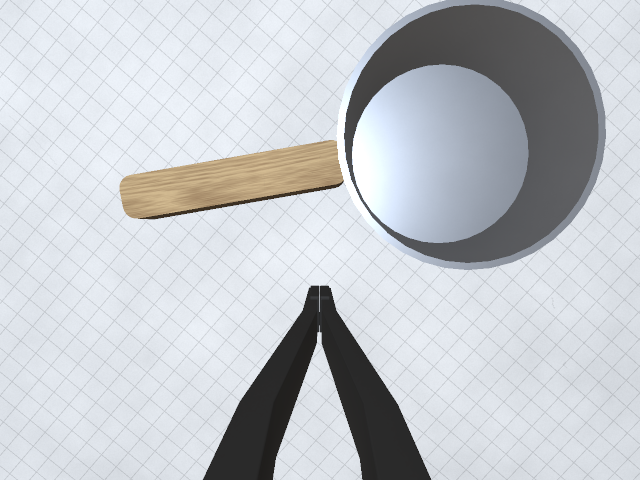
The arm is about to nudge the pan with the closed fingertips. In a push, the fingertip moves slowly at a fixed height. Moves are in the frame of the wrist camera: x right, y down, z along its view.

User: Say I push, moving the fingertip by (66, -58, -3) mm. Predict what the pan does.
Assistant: It slides, and turns counterclockwise by about 20° (seen from above).

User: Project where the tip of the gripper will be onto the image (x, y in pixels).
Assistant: (434, 202)

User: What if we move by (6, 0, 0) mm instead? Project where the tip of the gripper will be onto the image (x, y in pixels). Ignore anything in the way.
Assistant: (329, 302)

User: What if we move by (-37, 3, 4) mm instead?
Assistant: (258, 305)

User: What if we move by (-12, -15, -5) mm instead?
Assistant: (298, 278)

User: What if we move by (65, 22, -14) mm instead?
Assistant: (441, 348)
